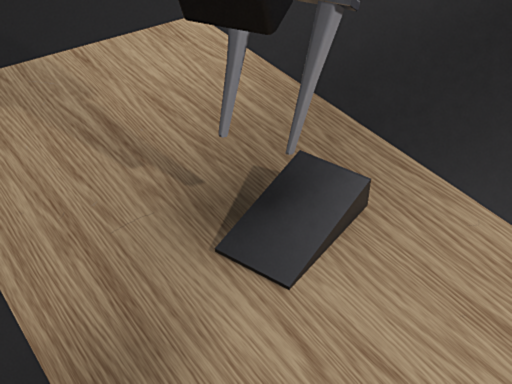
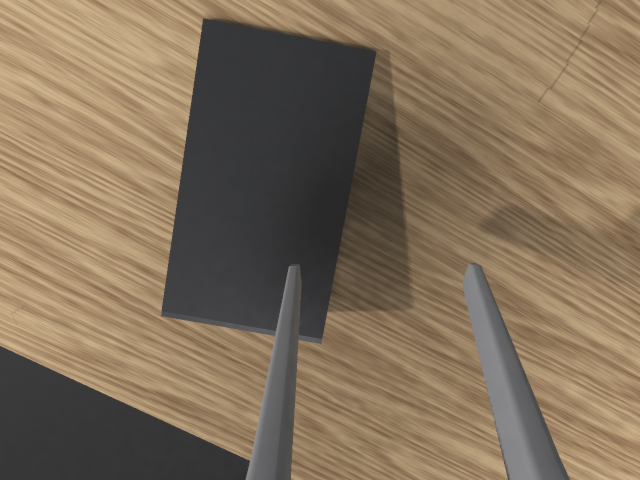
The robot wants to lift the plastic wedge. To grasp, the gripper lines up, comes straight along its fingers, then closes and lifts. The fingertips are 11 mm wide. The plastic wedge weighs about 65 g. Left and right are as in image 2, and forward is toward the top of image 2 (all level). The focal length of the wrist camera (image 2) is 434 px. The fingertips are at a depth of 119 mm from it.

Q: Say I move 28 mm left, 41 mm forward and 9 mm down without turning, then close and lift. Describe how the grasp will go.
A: The fingers miss it, and close on air.

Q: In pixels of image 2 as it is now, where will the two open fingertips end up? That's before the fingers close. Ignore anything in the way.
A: (197, 117) and (366, 114)

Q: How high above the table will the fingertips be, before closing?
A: 35 mm
